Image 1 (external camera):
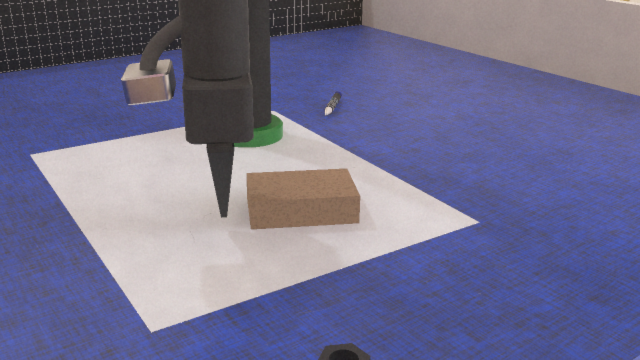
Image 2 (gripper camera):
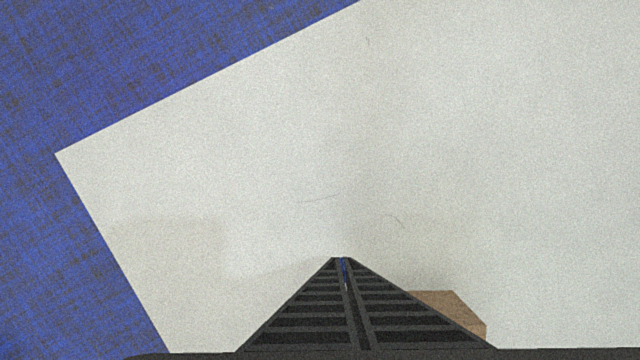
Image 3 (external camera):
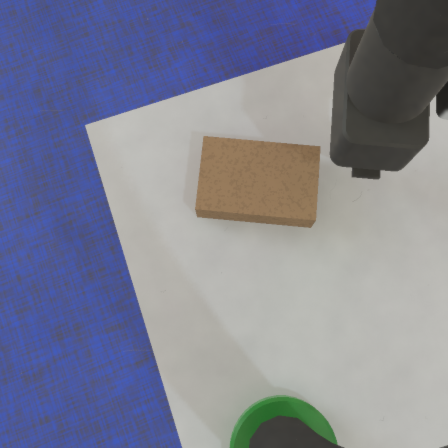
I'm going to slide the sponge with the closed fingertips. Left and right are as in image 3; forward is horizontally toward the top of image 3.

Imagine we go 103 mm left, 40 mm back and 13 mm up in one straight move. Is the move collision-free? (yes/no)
no
